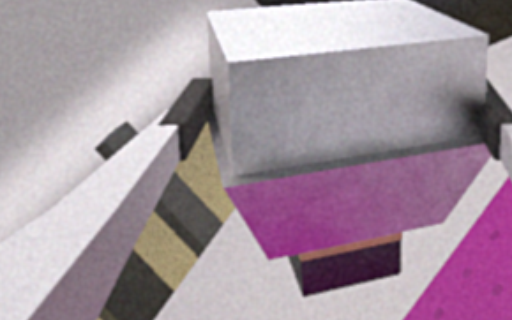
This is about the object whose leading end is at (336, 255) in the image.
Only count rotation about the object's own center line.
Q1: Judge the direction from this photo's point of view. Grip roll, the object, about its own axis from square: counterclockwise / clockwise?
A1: Counterclockwise
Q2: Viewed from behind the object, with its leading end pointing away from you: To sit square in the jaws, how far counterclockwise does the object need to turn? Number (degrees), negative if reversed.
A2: -18.3
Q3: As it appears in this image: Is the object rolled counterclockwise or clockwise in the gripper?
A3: Counterclockwise
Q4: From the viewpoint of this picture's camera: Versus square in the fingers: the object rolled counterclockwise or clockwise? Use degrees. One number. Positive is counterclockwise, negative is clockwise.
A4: 18.3
